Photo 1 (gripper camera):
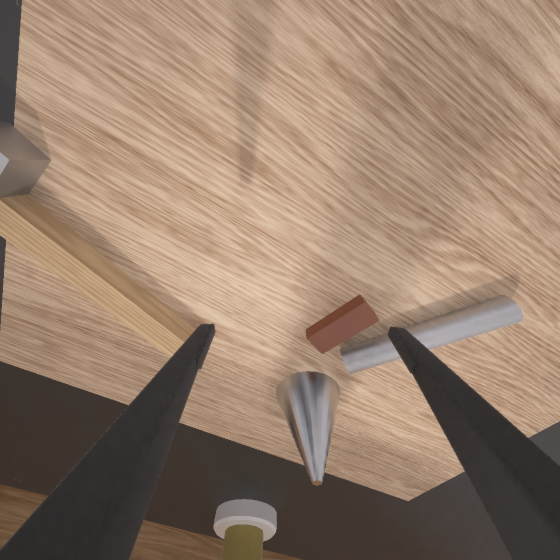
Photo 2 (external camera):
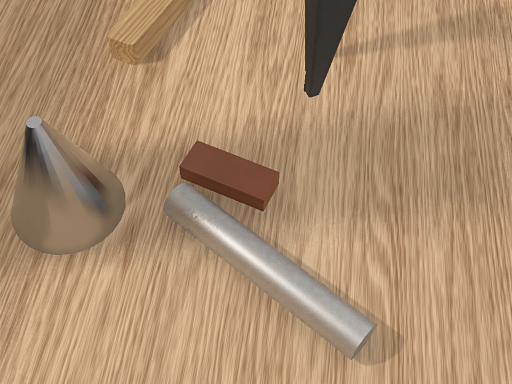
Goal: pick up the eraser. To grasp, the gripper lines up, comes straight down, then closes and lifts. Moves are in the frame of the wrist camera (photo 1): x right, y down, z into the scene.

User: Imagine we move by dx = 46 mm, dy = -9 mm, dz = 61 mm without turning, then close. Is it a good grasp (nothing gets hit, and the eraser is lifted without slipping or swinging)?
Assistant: No

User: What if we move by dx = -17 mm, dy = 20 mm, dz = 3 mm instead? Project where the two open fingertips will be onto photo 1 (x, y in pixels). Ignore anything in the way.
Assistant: (182, 366) and (351, 370)
